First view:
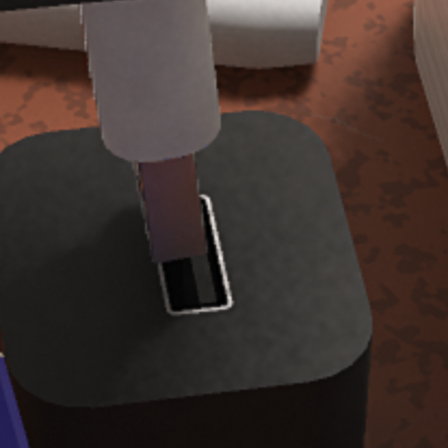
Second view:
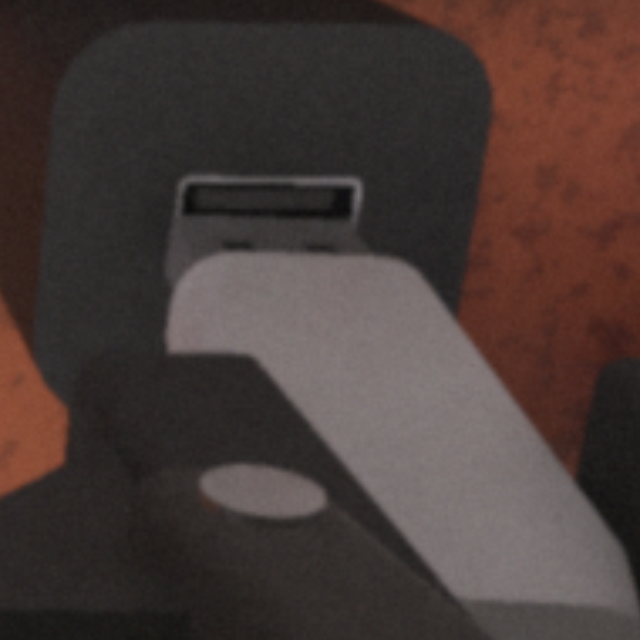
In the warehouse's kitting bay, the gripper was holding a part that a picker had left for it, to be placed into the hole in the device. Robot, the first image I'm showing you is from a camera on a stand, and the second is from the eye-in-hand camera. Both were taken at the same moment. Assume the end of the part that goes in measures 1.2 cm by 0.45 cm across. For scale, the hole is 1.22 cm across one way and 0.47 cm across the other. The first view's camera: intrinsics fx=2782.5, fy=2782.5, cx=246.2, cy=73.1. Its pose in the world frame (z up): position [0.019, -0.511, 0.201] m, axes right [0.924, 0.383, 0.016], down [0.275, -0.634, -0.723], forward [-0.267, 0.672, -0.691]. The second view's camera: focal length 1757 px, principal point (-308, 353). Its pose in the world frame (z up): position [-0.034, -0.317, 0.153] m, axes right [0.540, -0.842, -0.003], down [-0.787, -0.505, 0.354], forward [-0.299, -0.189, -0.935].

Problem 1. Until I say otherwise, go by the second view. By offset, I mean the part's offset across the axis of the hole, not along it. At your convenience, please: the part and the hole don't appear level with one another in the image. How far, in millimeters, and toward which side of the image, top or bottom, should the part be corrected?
Toward the top, 1.3 mm
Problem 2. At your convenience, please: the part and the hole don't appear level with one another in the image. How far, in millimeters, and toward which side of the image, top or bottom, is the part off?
Toward the bottom, 1.3 mm
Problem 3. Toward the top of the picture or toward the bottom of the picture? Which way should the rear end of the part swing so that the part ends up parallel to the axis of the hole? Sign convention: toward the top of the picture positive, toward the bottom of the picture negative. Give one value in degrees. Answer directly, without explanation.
5
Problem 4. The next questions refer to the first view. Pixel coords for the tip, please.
(170, 210)
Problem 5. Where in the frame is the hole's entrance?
(188, 253)
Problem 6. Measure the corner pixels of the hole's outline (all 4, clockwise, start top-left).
(149, 203), (205, 197), (229, 306), (170, 312)
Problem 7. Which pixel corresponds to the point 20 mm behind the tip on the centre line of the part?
(143, 19)
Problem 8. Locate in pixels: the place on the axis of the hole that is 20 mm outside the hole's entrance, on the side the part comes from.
(188, 76)
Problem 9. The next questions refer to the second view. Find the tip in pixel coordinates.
(256, 246)
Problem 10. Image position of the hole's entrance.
(266, 214)
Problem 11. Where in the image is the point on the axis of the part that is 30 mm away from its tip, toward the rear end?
(370, 457)
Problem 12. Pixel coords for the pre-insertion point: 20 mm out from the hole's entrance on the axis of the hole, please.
(367, 307)
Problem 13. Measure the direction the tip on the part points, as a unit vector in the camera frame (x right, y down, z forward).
[0.08, -0.43, 0.90]
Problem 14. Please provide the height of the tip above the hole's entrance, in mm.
3.6 mm
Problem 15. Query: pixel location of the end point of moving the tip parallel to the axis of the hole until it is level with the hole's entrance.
(241, 231)
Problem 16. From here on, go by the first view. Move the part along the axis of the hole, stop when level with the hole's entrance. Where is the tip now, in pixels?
(170, 241)
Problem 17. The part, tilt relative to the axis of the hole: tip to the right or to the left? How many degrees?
right, 6°
